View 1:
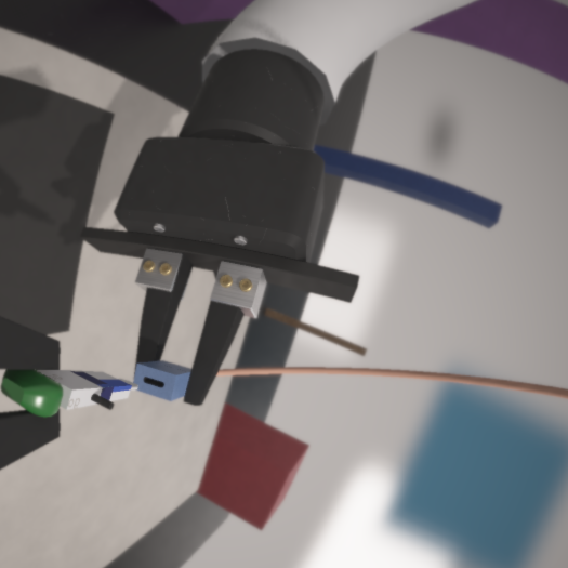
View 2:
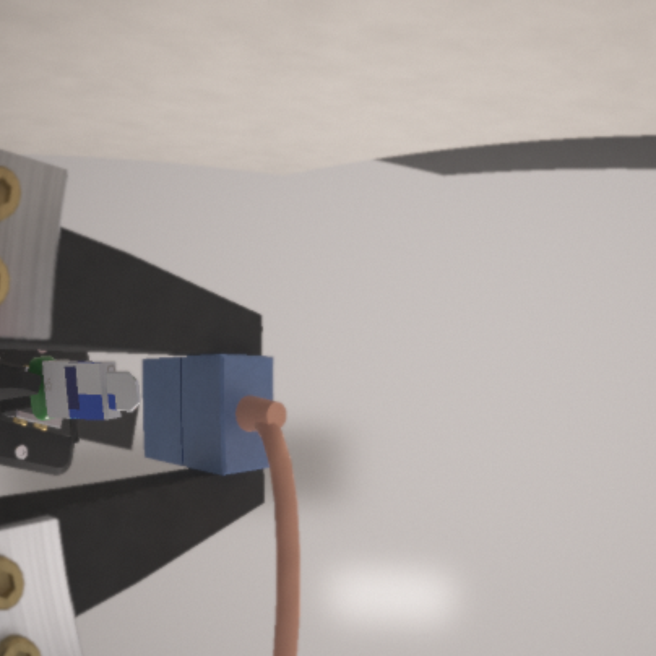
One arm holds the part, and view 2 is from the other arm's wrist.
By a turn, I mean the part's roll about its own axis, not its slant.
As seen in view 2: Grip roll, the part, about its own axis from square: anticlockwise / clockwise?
anticlockwise

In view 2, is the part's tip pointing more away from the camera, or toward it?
toward
